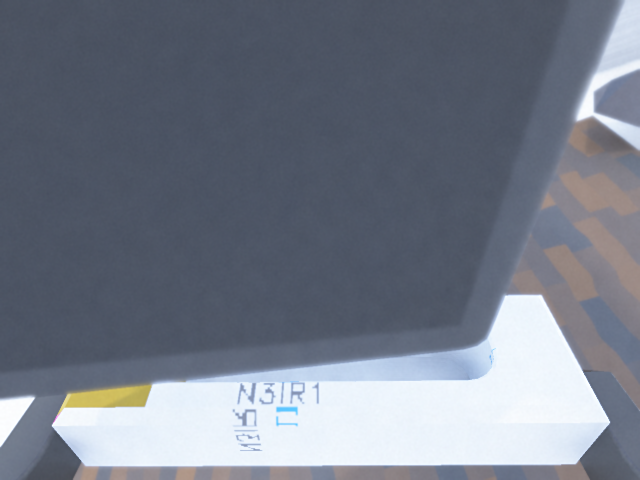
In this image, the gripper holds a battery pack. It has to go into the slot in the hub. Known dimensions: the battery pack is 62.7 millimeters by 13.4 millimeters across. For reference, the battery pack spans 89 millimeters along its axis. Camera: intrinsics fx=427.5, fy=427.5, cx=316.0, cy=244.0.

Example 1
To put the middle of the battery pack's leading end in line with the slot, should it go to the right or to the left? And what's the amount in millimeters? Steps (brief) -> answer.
Leading end at [215, 333], slot at [307, 343]
Gap along the axis ≈ 23.5 mm
Pushed straight in, it lands at [243, 435]
Its miss has a component of 75.7 px to the left
Scale that way ≈ 6.3 px/mm
Offset = 75.7 / 6.3 = 12.0 mm
Answer: 12.0 mm right

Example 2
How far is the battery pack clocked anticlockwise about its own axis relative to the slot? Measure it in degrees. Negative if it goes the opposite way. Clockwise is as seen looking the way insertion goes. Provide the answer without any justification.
9

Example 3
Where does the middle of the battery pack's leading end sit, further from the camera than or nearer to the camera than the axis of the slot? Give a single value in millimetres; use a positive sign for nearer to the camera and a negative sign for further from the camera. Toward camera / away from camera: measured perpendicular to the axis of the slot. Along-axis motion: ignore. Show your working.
Leading end at [215, 333], slot at [307, 343]
Gap along the axis ≈ 23.5 mm
Pushed straight in, it lands at [243, 435]
Its miss has a component of 77.7 px nearer to the camera
Scale that way ≈ 5.52 px/mm
Offset = 77.7 / 5.52 = 14.1 mm
Answer: 14.1

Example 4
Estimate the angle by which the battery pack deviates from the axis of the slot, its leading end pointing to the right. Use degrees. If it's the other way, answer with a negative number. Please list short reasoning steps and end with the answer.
Leading end at [215, 333]
20 mm back along its center line: [189, 169]
If it were straight, that would be at [172, 176]
The difference has a component of 16.2 px to the right
At about 12.59 px/mm, that's 16.2 / 12.59 = 1.3 mm
Its back end leans asin(1.3 / 20) = 4° that way, so its leading end points to the left
Answer: -4

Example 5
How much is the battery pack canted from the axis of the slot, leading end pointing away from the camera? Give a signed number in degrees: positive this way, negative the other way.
-3

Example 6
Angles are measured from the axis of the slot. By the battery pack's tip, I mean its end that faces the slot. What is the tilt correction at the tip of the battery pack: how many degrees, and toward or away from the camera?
3° away from the camera
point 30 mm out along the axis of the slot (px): [299, 200]
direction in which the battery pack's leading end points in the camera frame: [-0.03, 0.80, 0.59]
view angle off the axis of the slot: 37°
